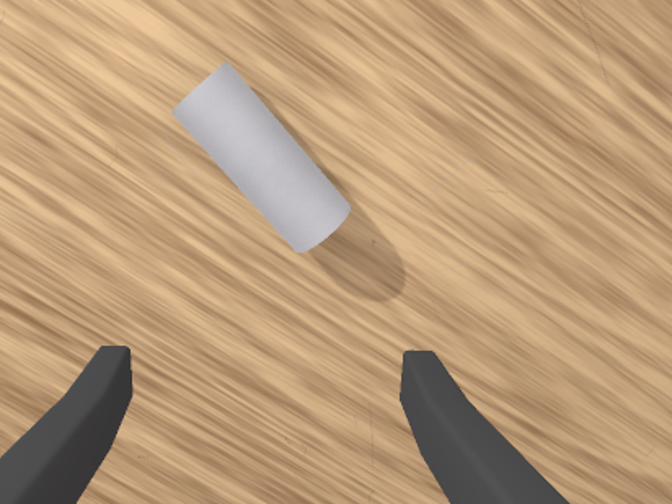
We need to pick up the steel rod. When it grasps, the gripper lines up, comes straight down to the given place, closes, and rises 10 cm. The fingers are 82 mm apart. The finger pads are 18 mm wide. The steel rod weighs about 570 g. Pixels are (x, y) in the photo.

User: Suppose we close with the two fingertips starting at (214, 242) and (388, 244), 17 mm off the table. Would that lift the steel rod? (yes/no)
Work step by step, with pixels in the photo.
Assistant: Way in: clear.
The fingers overlap it by 17 mm from their tips.
They meet a corner or a slope.
That's too steep for friction to hold.
Answer: no
